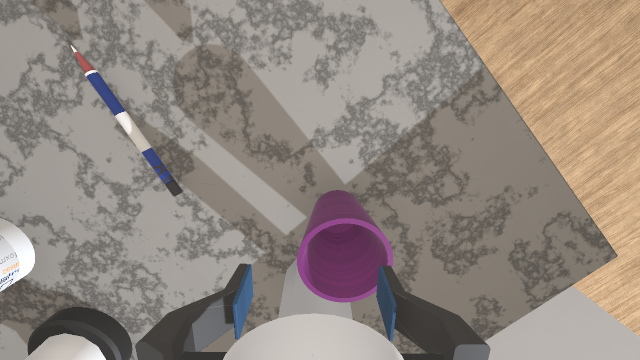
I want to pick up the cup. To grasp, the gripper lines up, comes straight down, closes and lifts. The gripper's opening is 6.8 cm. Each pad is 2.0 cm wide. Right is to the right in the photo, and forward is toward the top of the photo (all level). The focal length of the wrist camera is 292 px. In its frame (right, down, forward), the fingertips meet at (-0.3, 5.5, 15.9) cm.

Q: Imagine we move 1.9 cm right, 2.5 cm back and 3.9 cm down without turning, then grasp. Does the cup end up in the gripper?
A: Yes.

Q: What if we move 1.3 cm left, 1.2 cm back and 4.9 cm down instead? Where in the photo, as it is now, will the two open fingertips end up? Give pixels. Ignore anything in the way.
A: (249, 251) and (344, 253)

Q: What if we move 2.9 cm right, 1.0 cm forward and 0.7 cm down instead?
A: (305, 256) and (427, 258)

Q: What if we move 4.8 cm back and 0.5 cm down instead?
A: (259, 342) and (371, 343)

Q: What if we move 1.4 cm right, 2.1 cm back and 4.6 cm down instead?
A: (287, 264) and (381, 265)
